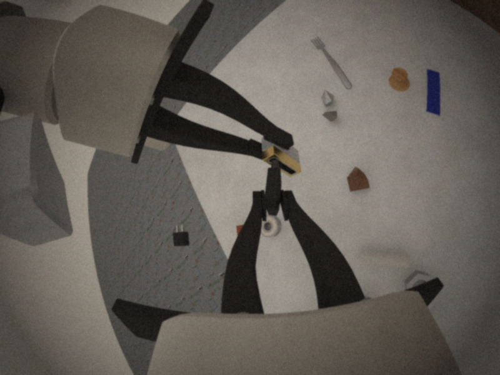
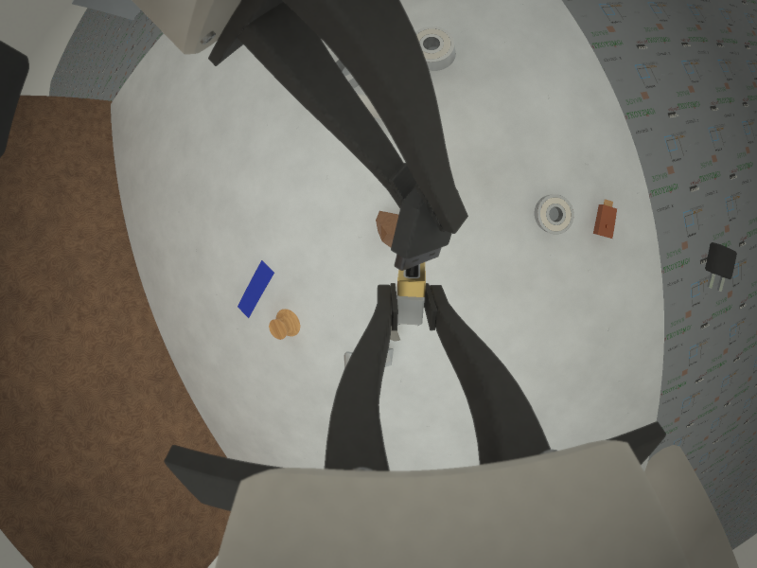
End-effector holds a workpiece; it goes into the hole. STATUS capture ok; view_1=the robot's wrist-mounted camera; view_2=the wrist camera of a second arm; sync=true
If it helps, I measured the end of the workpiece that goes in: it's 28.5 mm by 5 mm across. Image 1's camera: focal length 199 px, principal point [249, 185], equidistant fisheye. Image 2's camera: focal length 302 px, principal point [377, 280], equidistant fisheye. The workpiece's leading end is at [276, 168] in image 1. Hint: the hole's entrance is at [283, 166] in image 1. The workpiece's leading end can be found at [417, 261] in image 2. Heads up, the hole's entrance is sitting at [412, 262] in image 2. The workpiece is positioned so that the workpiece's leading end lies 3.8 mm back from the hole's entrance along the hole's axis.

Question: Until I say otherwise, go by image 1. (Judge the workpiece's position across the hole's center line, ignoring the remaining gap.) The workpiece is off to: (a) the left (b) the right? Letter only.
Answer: a
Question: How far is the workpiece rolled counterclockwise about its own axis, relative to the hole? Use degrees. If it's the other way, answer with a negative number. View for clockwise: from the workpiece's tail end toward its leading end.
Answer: -36.8
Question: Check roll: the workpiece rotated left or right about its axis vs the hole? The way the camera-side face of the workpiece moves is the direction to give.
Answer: Right
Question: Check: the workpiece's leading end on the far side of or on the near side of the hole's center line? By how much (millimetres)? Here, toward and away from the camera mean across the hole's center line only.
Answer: Near side, 4 mm
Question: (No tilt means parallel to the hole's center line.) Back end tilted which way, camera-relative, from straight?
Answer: Away from the camera.
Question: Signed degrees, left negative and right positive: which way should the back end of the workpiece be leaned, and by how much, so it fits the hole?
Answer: +9.5°
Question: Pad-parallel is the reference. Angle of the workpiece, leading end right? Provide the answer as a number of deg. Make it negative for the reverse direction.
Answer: 8.3
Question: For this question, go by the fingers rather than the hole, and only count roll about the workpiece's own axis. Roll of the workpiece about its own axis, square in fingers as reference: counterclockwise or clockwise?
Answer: Counterclockwise
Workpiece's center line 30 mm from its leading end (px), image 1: [272, 207]
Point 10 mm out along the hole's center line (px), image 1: [284, 177]
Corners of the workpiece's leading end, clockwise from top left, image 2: [392, 265], [431, 252], [439, 256], [401, 271]
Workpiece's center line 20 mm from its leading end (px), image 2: [429, 218]
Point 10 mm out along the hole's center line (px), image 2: [413, 242]
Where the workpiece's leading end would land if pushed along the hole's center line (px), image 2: [417, 268]
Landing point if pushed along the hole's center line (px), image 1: [275, 164]
